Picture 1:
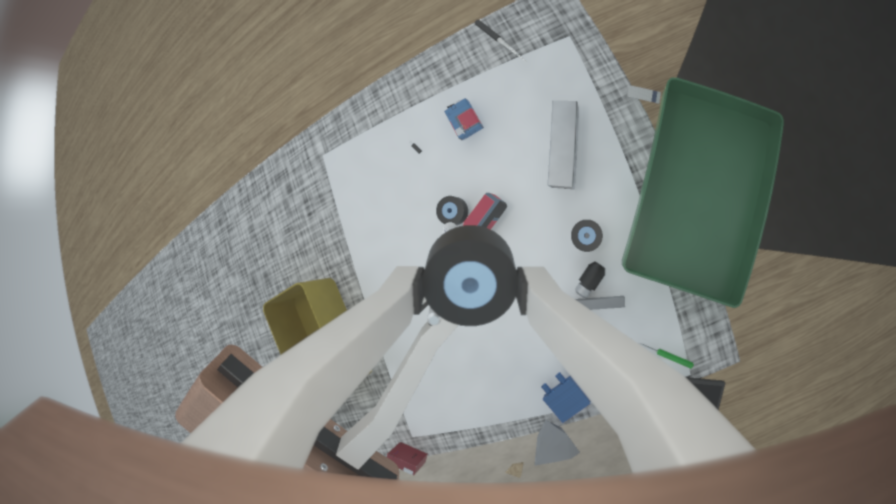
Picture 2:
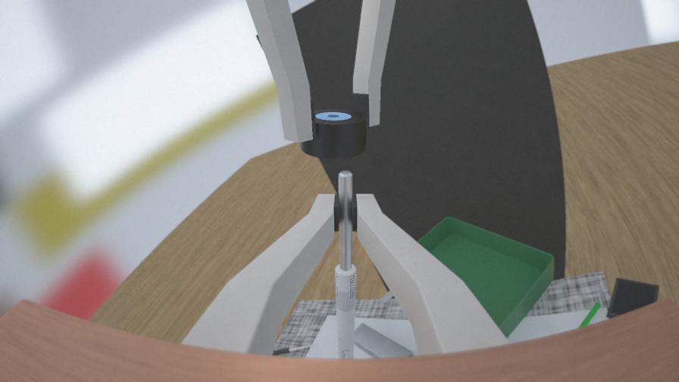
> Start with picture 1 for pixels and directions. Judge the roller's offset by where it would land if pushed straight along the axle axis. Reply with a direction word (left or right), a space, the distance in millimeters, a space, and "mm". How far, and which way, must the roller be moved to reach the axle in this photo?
left 13.4 mm

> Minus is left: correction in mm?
-13.4 mm

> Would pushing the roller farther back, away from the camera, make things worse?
No

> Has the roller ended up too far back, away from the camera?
No

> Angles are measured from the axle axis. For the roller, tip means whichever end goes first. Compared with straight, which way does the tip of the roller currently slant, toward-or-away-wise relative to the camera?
Toward the camera
